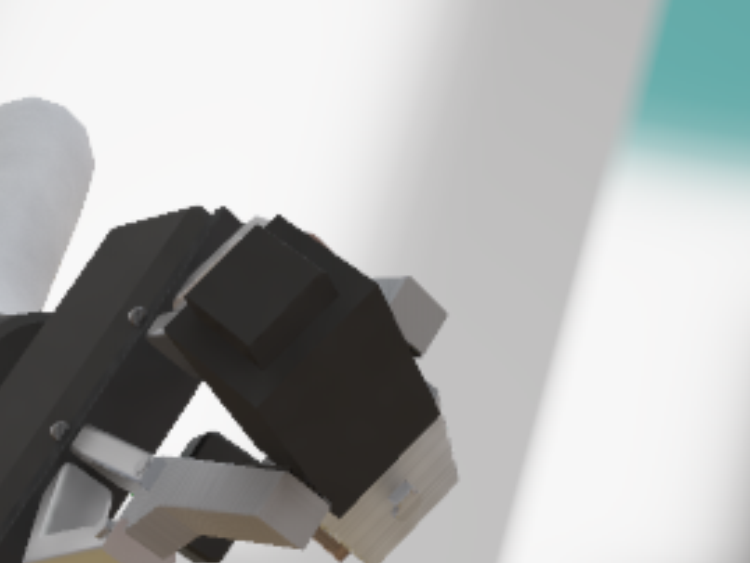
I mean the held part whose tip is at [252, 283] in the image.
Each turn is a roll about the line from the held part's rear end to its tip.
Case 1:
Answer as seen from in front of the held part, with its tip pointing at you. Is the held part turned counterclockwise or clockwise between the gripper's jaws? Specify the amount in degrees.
Clockwise, 14 degrees
